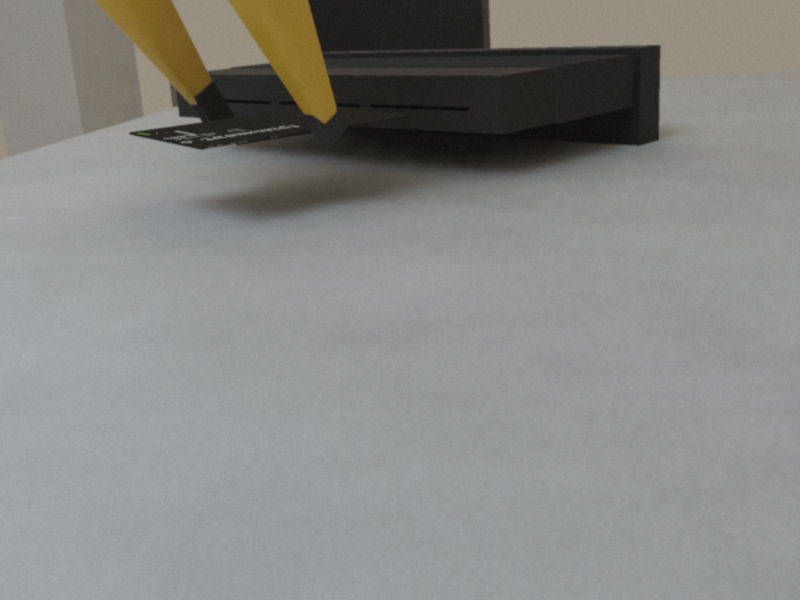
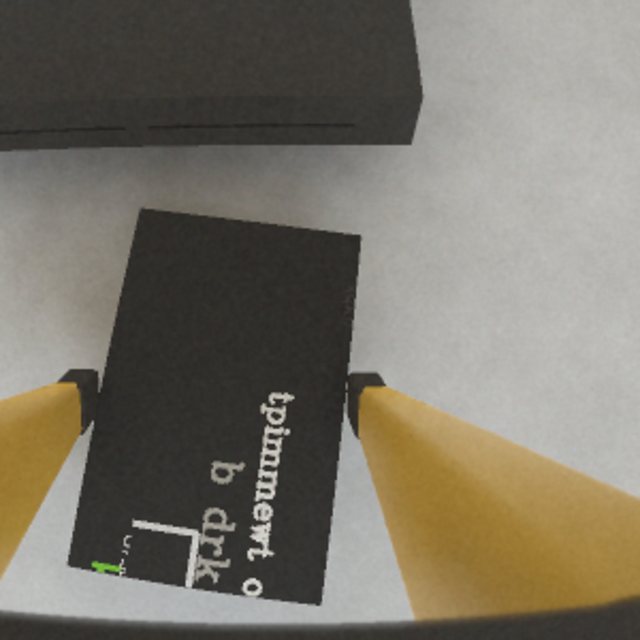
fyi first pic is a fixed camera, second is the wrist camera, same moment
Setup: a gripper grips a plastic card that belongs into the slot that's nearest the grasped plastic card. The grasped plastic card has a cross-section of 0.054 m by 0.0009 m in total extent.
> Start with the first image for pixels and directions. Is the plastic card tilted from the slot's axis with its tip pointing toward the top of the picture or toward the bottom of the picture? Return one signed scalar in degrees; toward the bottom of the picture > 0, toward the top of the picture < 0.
1
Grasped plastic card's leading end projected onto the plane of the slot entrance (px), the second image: (251, 121)
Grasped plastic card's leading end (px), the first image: (366, 111)
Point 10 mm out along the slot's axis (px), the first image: (400, 110)
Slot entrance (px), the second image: (251, 125)
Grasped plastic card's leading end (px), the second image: (249, 221)
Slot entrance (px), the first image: (417, 107)
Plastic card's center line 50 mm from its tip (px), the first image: (256, 127)
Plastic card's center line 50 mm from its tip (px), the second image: (217, 424)
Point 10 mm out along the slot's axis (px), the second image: (250, 157)
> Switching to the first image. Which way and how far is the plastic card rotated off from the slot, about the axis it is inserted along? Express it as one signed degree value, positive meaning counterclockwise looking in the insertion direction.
-2°
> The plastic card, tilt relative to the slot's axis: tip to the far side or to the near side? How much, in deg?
Near side, 7°
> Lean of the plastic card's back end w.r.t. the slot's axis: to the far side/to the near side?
Far side
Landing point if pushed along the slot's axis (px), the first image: (417, 102)
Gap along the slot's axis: 29.5 mm
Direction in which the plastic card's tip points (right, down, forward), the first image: [0.77, -0.23, 0.60]
